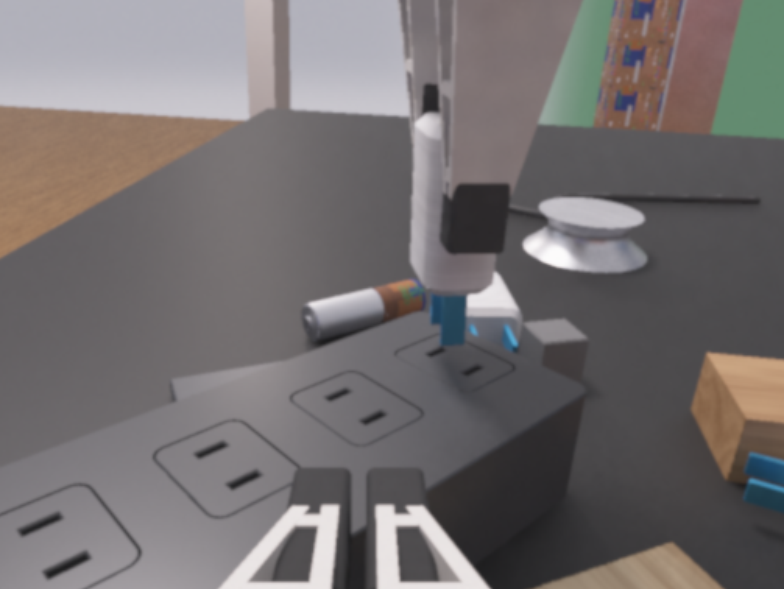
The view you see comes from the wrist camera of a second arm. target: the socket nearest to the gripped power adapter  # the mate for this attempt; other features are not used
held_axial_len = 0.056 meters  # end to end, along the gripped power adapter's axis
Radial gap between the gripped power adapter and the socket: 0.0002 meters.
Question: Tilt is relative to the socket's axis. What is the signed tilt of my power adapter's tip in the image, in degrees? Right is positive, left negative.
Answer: 2°
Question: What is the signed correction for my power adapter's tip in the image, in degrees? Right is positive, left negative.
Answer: -2°
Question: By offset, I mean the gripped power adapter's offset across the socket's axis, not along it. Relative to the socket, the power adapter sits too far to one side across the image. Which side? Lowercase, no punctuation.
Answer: left
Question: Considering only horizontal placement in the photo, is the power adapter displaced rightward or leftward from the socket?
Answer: It's displaced leftward.
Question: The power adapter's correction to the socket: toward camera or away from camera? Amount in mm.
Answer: Toward camera, 4.3 mm.
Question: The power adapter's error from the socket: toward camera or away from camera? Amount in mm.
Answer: Away from camera, 4.3 mm.
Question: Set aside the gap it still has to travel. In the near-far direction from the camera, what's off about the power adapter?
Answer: It's too far from the camera.
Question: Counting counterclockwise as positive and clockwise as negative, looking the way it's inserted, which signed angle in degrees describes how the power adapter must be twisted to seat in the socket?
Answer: 35°
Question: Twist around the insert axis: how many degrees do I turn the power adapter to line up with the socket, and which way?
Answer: 35°, counterclockwise
